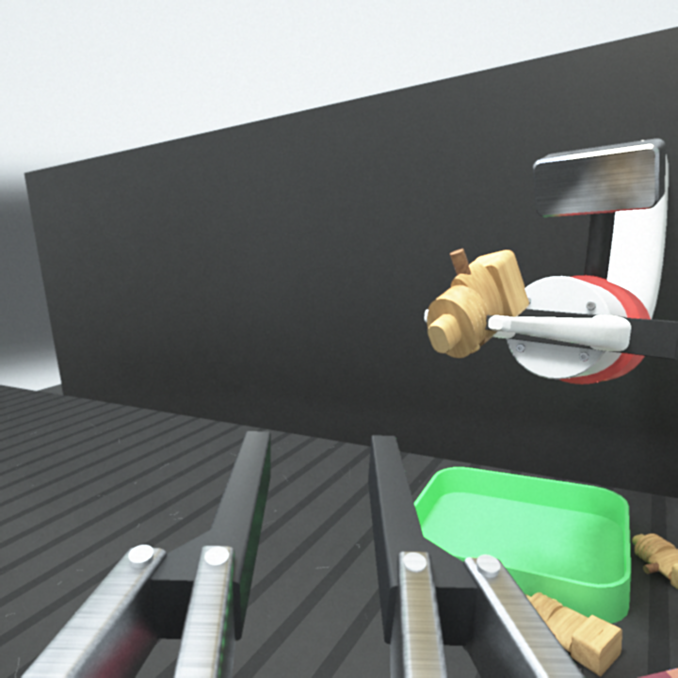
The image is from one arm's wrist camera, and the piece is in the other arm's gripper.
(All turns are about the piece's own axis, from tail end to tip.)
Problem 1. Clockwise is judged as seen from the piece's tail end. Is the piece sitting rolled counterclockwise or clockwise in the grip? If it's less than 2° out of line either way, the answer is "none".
Clockwise

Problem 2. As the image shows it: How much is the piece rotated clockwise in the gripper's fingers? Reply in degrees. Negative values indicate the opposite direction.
-15
